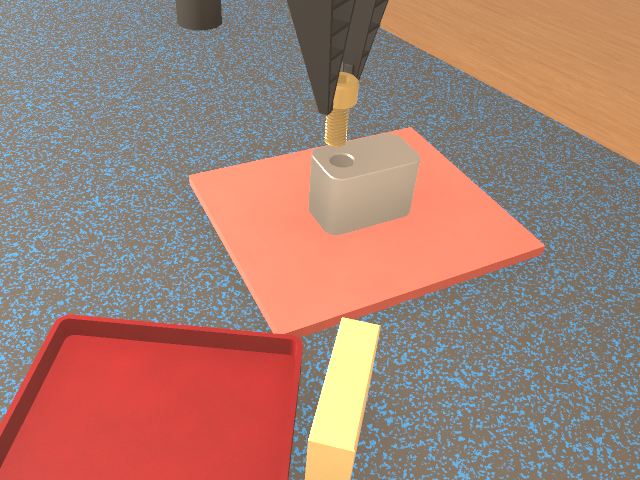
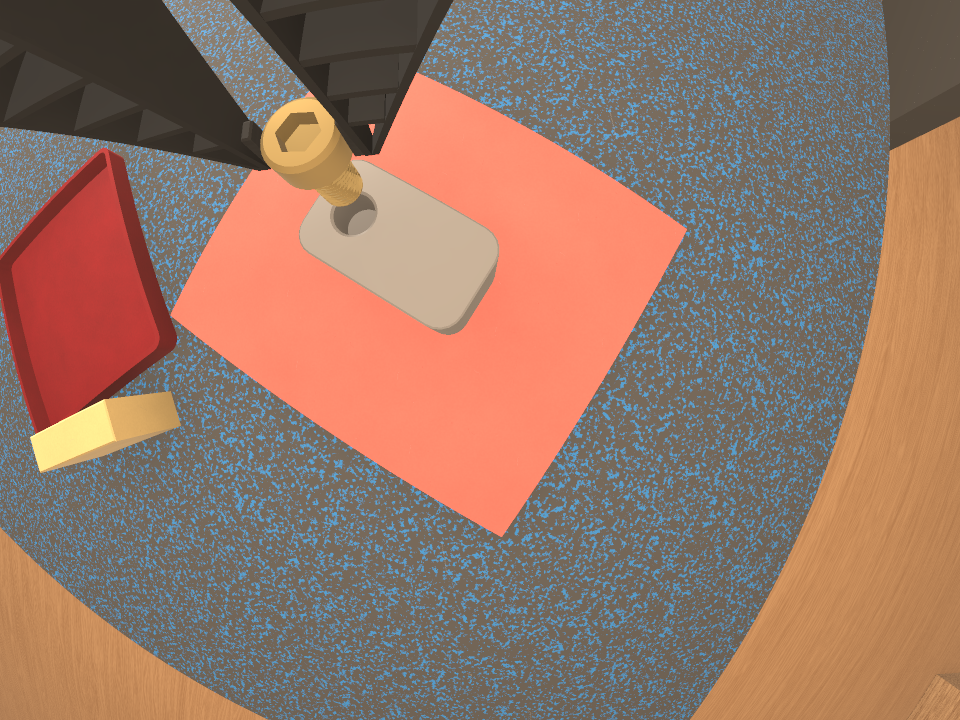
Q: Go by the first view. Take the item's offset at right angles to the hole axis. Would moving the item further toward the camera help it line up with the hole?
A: Yes

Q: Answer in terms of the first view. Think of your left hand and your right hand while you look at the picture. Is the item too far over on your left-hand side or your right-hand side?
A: It's too far over on the left-hand side.

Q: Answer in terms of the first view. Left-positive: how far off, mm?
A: 4.4 mm
